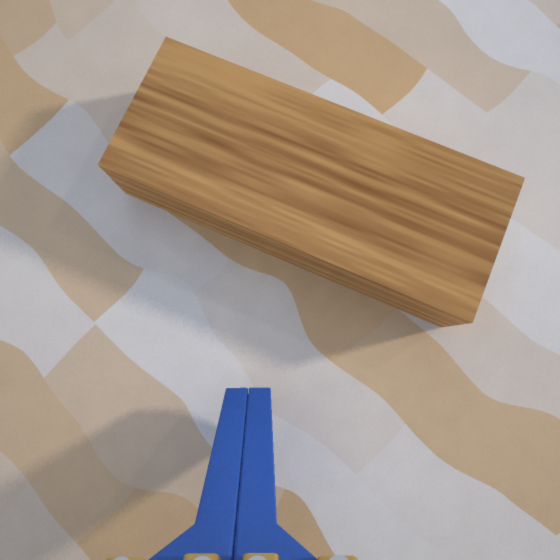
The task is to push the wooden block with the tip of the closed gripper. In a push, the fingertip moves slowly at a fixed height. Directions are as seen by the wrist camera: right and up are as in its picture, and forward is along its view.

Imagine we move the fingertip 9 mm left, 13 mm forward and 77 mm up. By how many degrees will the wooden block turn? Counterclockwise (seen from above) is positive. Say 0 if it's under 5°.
-25

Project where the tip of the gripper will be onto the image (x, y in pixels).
(225, 164)
